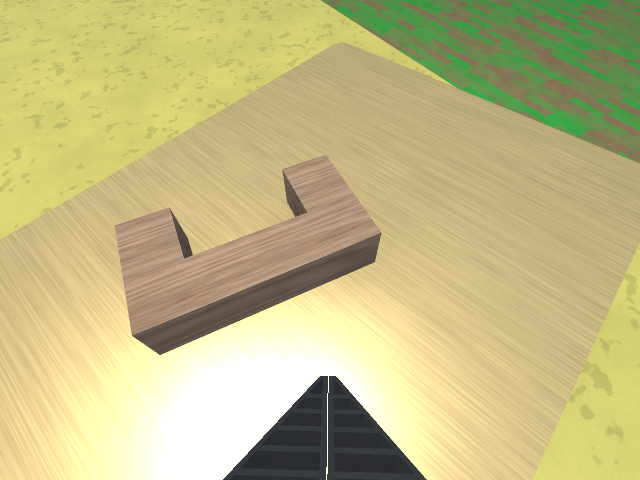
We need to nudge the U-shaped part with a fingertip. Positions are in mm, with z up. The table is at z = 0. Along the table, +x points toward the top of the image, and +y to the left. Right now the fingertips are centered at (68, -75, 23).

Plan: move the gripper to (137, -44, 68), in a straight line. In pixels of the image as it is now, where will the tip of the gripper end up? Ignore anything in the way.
(250, 186)

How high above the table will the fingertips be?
68 mm

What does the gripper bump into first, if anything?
Nothing
